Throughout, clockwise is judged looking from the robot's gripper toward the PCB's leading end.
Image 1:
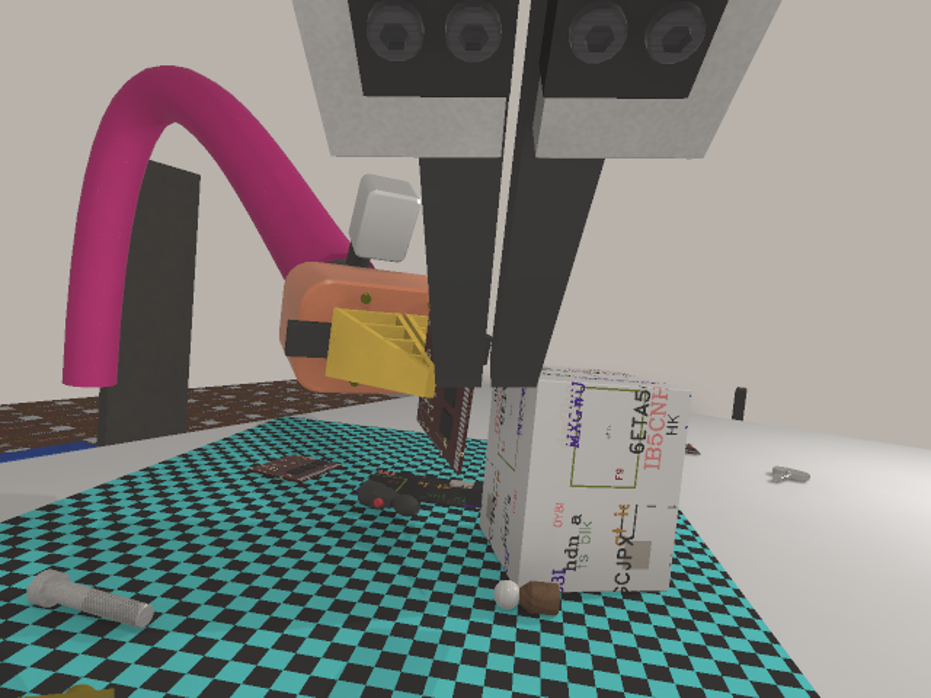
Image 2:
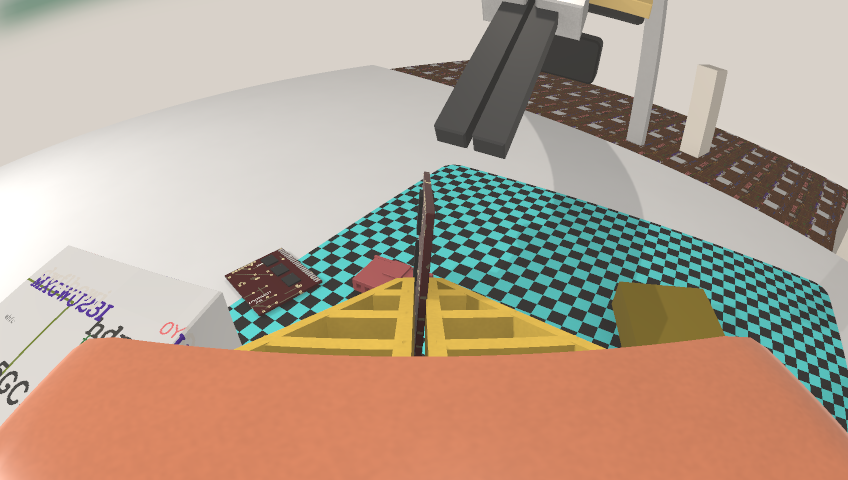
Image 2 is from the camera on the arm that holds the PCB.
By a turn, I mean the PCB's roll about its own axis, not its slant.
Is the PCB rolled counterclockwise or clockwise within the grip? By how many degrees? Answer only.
clockwise, 4°
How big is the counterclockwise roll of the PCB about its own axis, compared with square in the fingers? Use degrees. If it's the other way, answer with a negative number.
-4
